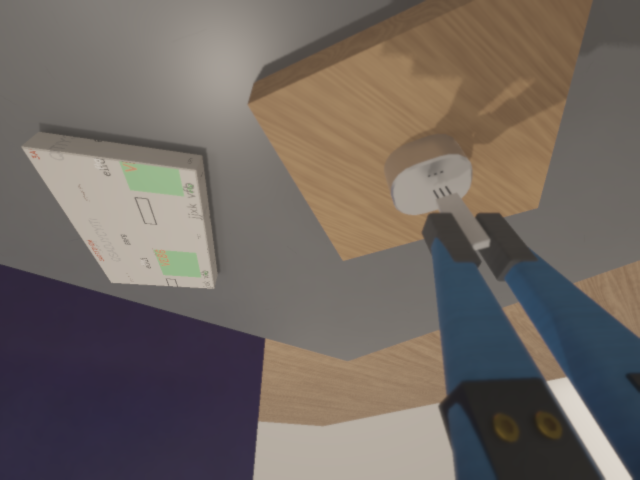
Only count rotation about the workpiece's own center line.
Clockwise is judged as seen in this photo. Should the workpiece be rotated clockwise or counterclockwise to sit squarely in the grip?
Clockwise
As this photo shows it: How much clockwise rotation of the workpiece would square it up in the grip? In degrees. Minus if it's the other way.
23
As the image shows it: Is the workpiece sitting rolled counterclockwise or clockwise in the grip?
Counterclockwise
